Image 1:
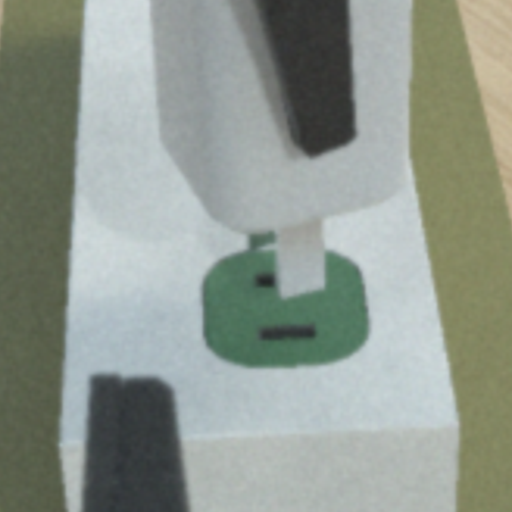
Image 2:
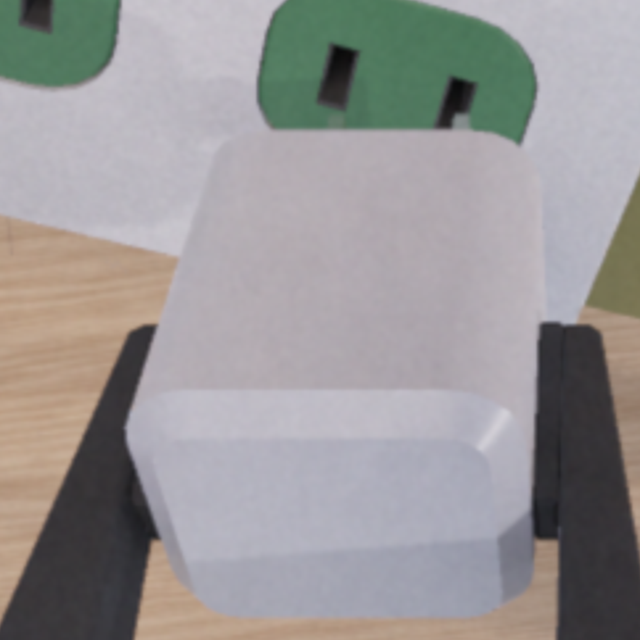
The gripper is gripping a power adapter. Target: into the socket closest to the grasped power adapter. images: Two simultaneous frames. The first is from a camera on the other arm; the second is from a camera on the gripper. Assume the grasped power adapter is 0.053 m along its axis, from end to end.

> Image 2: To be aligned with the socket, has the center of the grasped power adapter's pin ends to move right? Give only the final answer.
no
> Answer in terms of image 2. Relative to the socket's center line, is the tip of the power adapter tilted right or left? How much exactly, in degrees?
0 degrees
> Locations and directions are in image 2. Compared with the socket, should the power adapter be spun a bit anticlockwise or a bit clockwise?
clockwise
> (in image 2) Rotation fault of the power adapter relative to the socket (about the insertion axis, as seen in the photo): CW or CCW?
CCW
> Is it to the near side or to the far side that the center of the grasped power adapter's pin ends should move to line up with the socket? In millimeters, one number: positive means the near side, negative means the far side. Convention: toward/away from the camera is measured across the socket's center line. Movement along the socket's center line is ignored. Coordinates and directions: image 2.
+0.1
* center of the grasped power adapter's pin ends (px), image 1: (284, 268)
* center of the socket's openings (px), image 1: (284, 305)
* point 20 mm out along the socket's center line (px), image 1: (281, 184)
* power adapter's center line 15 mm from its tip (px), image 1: (281, 175)
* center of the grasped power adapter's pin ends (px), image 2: (403, 137)
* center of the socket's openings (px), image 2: (396, 93)
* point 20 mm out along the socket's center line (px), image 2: (375, 210)
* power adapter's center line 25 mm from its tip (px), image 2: (376, 298)
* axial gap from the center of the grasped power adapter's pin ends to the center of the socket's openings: 7.4 mm
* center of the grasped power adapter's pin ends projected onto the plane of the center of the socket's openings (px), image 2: (410, 96)
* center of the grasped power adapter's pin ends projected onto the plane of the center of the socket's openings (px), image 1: (285, 311)
